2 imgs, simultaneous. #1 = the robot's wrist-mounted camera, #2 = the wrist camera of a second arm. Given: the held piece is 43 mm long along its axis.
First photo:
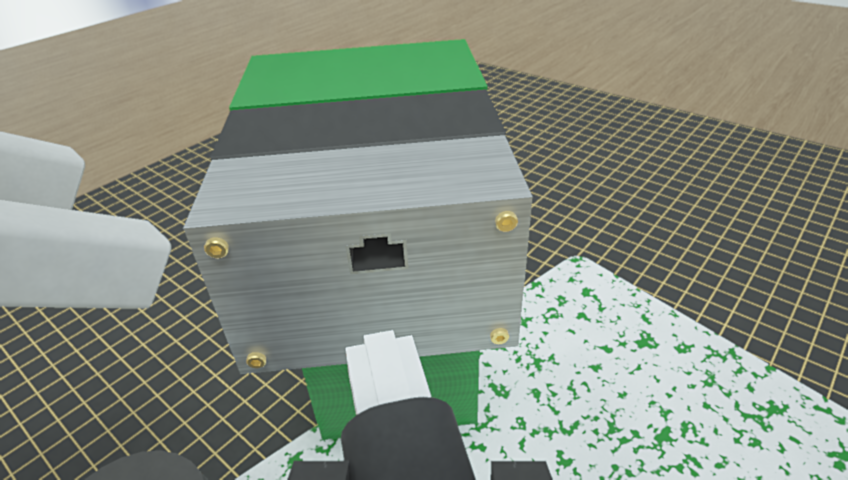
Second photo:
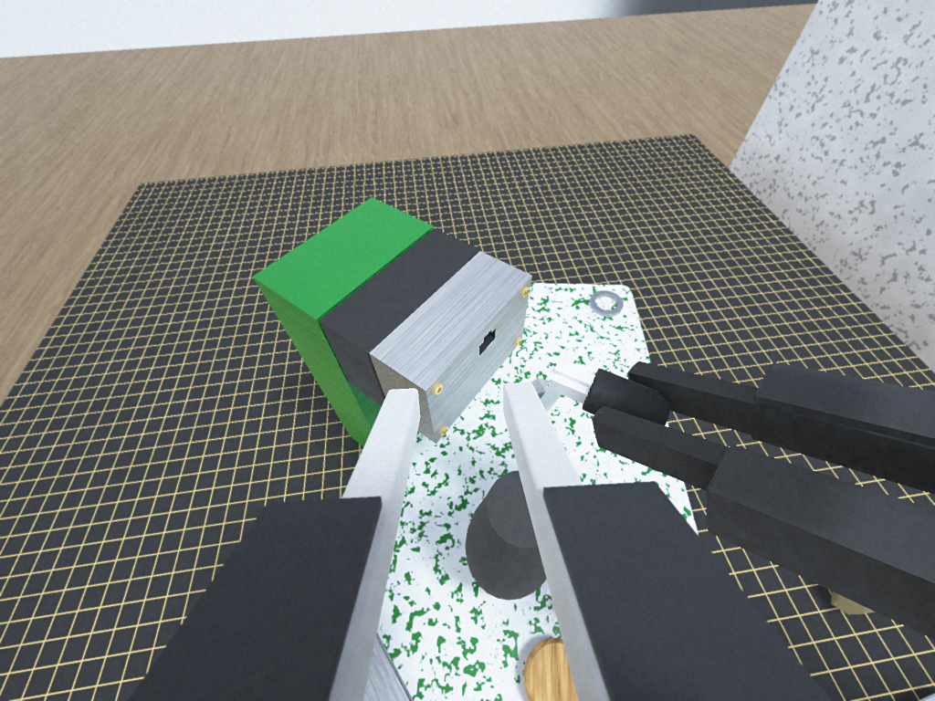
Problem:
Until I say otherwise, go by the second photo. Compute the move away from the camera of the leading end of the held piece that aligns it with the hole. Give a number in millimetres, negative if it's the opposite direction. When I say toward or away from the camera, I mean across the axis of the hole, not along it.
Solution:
+3.7
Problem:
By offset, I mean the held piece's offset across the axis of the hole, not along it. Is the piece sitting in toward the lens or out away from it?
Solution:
in
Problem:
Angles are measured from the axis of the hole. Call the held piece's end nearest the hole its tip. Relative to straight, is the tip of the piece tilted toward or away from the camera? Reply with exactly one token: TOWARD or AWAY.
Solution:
TOWARD
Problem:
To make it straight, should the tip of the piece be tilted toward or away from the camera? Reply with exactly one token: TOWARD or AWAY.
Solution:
AWAY
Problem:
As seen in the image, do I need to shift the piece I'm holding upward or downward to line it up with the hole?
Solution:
downward
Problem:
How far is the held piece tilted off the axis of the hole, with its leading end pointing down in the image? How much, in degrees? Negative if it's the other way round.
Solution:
+7
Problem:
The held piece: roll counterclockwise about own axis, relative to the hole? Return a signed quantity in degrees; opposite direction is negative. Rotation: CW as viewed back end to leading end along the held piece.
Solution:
-3
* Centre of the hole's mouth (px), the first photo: [377, 257]
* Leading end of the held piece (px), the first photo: [379, 353]
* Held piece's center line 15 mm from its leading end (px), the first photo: [397, 426]
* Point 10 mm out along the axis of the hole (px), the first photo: [378, 287]
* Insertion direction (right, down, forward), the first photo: [-0.09, -0.61, 0.79]
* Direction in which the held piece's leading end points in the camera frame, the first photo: [-0.24, -0.61, 0.76]
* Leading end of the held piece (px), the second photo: [553, 372]
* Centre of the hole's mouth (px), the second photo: [487, 342]
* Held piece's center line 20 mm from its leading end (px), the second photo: [602, 393]
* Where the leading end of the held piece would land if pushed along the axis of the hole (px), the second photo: [487, 336]
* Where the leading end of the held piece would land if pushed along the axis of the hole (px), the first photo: [375, 242]
